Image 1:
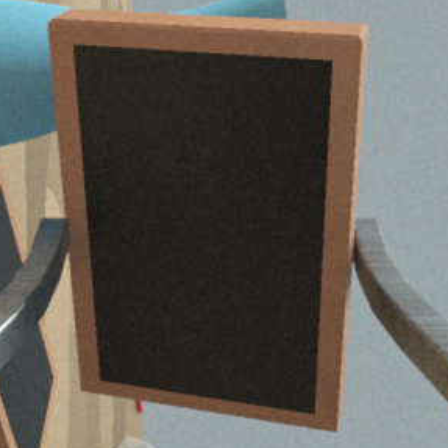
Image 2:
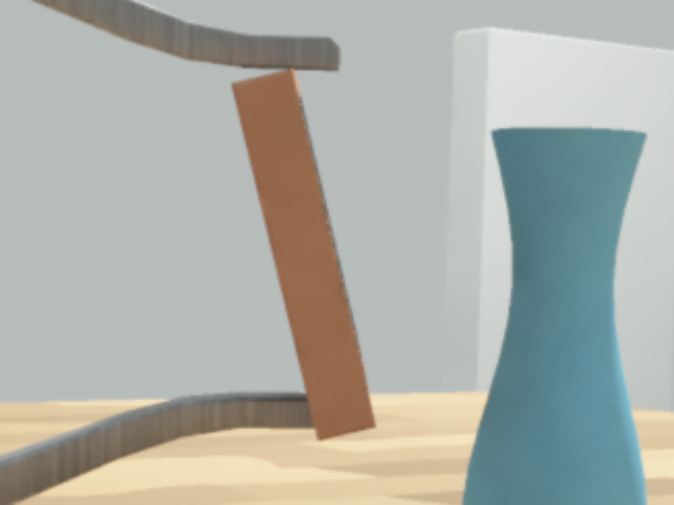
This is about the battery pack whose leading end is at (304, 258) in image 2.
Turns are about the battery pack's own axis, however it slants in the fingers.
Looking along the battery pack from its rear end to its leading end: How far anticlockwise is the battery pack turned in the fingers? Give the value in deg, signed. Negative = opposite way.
-15
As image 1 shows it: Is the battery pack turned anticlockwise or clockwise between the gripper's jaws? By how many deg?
clockwise, 15°
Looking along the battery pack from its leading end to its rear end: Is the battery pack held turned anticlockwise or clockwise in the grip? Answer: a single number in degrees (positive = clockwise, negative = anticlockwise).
-15
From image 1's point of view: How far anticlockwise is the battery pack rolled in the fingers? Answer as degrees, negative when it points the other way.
-15
